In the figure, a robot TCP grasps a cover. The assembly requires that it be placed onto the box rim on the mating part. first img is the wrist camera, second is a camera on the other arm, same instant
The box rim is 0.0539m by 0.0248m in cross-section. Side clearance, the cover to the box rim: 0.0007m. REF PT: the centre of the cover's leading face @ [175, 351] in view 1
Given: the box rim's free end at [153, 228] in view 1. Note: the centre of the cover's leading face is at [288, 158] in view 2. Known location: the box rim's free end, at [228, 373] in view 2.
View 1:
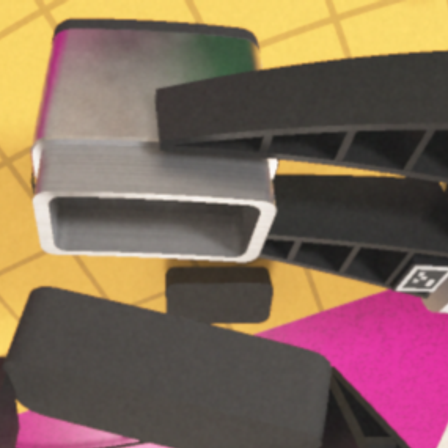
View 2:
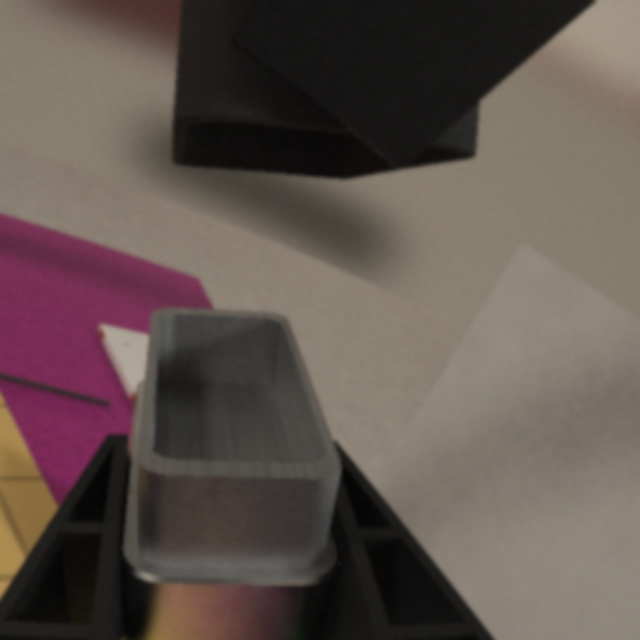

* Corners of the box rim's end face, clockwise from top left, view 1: [31, 191], [279, 203], [255, 262], [42, 254]
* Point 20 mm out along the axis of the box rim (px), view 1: [152, 303]
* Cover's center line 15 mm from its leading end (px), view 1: [158, 421]
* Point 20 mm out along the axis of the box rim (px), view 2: [239, 244]
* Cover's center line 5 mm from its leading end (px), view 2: [290, 120]
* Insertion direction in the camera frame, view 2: [-0.06, 0.84, 0.54]
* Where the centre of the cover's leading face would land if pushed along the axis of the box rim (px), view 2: [264, 388]
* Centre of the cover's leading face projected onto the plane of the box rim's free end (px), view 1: [173, 216]
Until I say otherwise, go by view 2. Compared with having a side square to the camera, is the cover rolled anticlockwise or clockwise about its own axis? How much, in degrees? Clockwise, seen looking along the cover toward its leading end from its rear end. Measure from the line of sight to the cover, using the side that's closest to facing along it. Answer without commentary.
Anticlockwise, 9°
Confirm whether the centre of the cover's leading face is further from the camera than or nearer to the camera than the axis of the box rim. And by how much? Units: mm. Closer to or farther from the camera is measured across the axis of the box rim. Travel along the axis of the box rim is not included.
Nearer, 3.6 mm
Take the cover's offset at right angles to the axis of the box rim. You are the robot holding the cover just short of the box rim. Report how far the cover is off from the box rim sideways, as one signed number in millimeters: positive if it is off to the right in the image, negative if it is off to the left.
+5.4 mm
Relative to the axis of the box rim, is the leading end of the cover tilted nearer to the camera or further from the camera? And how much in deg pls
Nearer, 13°
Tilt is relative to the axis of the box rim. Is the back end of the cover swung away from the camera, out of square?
Yes
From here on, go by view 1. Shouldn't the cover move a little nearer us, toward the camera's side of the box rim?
No
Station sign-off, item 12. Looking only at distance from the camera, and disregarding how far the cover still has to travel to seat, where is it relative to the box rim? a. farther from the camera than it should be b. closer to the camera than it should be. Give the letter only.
b
